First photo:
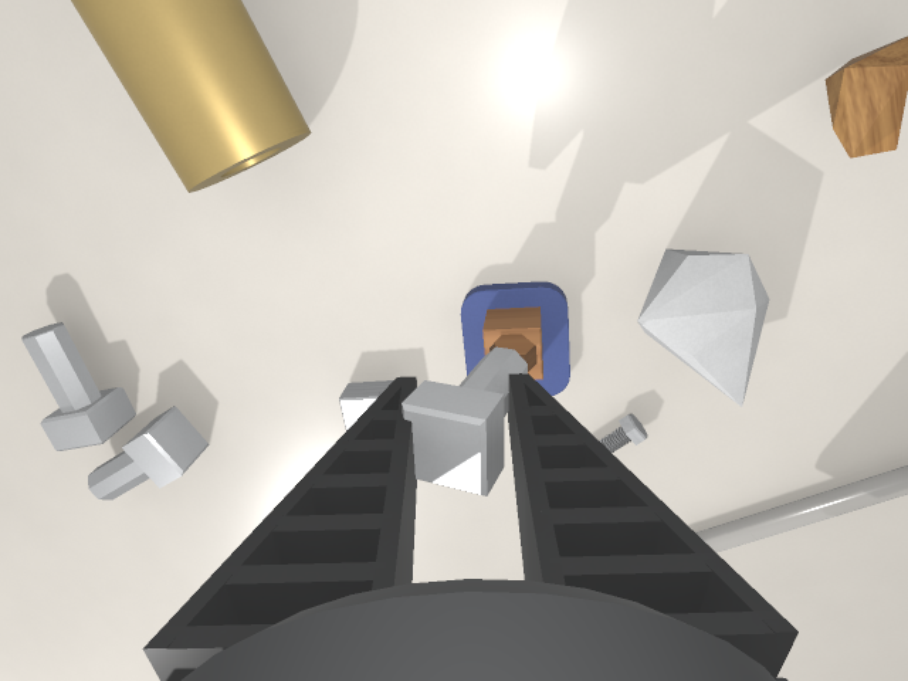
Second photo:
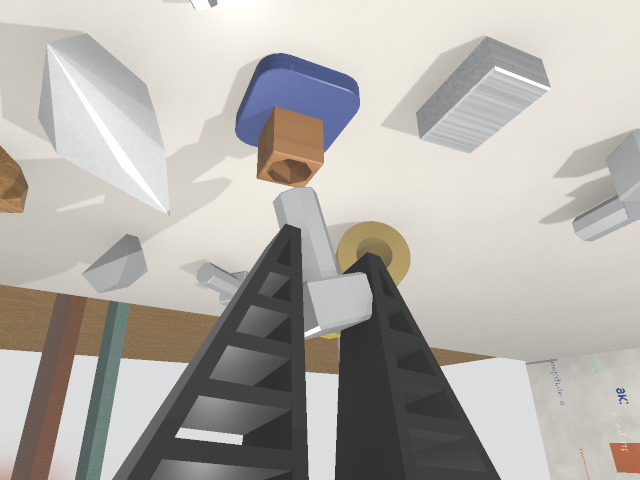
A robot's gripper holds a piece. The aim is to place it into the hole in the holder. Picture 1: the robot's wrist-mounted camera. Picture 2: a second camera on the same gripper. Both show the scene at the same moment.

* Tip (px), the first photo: [505, 369]
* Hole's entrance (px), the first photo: [513, 355]
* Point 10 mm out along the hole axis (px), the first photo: [511, 371]
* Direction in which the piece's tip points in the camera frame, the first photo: [0.39, -0.38, 0.84]
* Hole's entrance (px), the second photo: [289, 172]
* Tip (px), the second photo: [294, 196]
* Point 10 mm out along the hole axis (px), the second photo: [289, 200]
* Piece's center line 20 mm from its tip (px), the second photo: [311, 258]
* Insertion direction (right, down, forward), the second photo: [-0.02, -0.91, 0.42]
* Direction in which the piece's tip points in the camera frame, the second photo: [-0.27, -0.92, 0.29]
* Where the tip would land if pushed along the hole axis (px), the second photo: [294, 173]
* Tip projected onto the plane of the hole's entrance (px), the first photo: [507, 355]
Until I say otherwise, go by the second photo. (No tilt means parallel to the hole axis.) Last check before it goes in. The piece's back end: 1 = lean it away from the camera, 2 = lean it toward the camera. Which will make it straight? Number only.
2
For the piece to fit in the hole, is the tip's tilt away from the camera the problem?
No
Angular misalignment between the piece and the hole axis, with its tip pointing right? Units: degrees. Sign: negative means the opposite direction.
-15
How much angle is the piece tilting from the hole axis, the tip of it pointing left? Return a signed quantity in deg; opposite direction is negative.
+15
